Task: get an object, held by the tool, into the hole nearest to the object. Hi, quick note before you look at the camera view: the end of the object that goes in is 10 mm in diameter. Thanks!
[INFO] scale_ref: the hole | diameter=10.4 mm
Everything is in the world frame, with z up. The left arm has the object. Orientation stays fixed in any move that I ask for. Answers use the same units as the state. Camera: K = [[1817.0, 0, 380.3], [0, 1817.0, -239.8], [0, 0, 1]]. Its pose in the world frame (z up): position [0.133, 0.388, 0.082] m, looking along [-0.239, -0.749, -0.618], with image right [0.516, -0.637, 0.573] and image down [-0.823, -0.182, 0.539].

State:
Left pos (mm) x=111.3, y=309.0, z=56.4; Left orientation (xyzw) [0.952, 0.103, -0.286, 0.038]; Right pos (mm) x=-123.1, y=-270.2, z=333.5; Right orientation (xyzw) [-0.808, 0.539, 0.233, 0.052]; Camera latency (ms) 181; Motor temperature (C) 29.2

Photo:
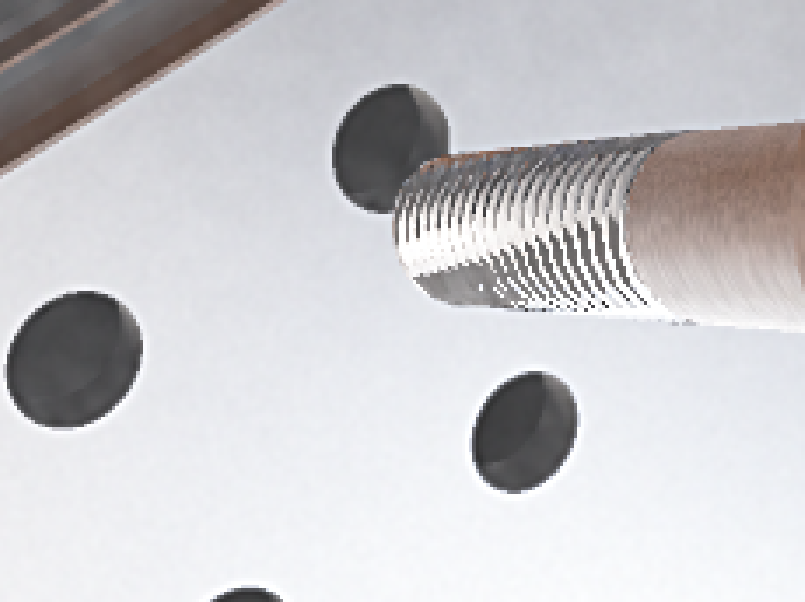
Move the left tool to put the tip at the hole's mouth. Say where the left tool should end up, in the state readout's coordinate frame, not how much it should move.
x=104.0, y=294.6, z=39.7
